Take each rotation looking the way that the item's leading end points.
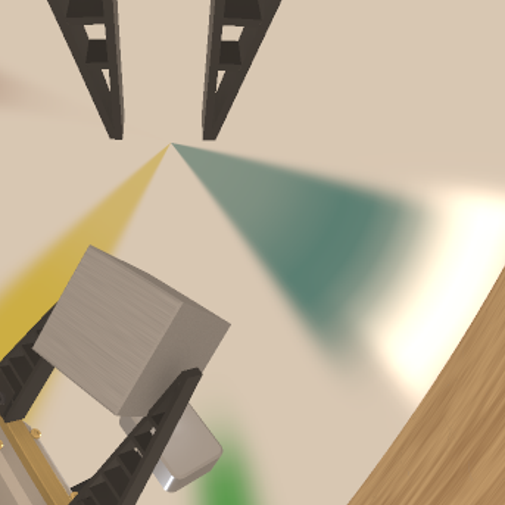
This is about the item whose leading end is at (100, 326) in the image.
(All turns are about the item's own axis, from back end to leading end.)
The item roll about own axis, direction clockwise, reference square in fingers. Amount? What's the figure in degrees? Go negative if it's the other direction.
+17
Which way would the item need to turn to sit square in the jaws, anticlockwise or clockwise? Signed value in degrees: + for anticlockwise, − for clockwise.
+17
